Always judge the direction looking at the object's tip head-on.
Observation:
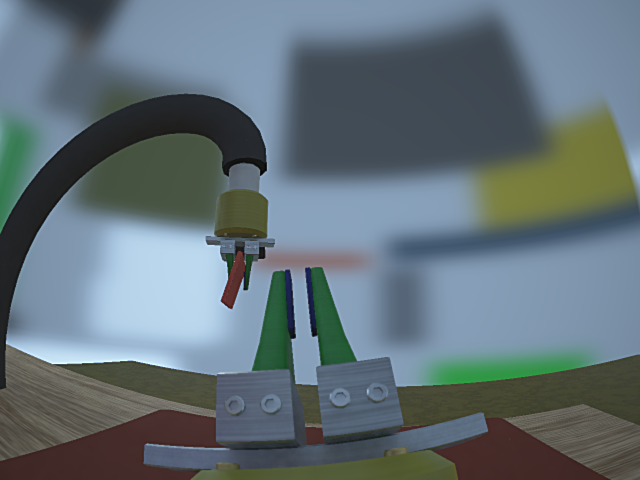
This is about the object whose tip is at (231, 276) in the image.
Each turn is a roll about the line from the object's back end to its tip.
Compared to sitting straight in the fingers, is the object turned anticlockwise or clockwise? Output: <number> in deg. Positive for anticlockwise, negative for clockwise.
-18
